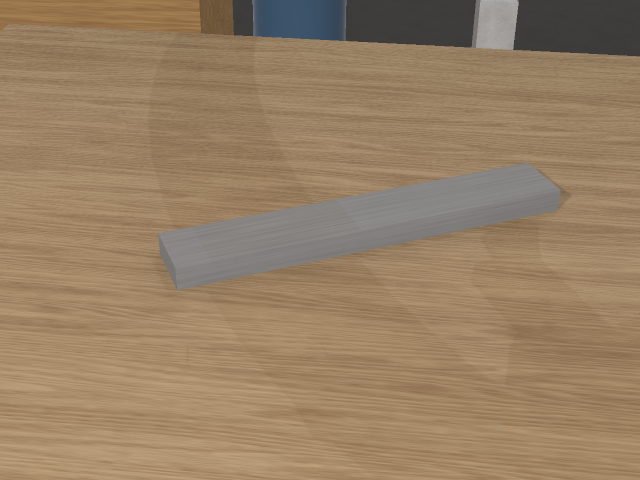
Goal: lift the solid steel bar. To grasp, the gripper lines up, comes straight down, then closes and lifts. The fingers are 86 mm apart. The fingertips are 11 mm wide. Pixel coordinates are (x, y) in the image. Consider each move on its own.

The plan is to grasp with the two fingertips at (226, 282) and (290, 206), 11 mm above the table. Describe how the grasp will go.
It slips out of the fingers as they lift.

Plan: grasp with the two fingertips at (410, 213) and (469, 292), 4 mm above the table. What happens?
A finger hits the solid steel bar on the way in.

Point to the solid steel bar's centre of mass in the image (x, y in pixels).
(366, 221)

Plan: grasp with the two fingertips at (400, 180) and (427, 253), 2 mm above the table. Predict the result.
It swings in the fingers, since they grip too far from its center of mass.

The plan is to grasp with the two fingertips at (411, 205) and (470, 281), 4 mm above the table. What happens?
A finger hits the solid steel bar on the way in.

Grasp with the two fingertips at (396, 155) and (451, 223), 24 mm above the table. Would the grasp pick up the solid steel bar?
No.

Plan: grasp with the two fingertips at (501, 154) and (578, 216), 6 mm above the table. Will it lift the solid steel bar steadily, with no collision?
No.

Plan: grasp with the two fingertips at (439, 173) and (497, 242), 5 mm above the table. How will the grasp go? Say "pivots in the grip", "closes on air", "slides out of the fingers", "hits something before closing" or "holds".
pivots in the grip

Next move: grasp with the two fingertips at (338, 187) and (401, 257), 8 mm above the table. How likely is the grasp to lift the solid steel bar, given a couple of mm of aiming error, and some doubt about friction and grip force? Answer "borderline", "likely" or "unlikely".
likely
